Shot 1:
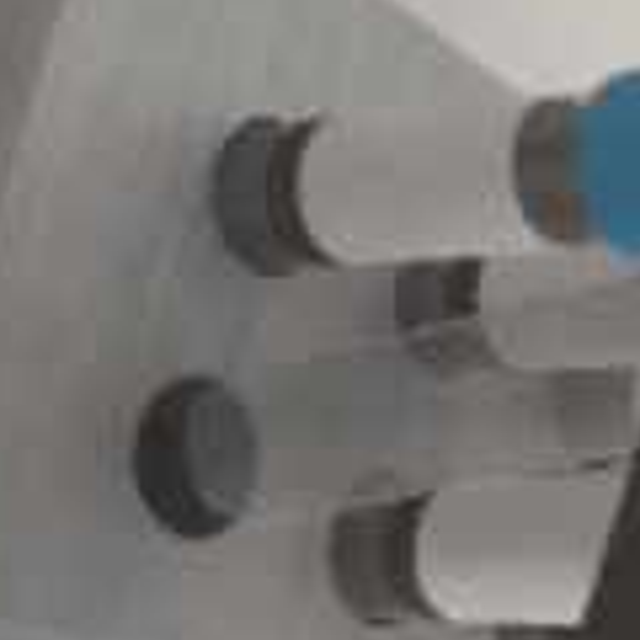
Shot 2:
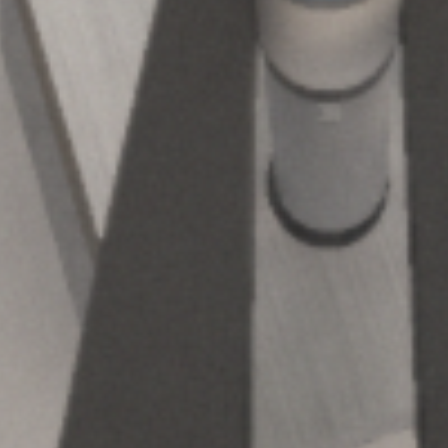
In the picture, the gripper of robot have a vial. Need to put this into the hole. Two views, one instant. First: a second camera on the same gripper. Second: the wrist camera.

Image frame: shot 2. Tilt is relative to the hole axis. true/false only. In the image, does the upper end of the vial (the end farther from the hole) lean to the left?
true
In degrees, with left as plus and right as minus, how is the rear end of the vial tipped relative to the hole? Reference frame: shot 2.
+7°
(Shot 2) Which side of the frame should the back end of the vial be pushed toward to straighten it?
Right
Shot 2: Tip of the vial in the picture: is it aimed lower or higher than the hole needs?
lower
